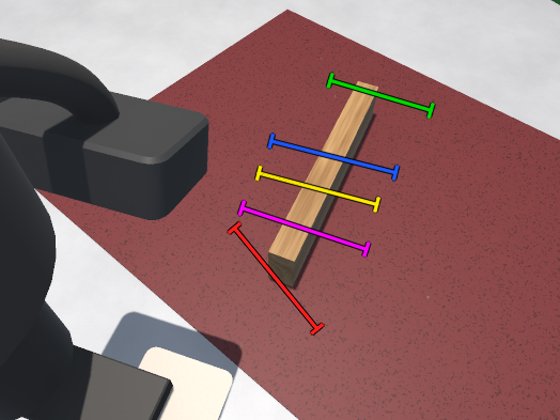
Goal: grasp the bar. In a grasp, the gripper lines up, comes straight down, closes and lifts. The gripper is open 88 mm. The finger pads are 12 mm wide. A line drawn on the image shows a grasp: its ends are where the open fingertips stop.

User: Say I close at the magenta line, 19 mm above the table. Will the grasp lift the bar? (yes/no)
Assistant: yes
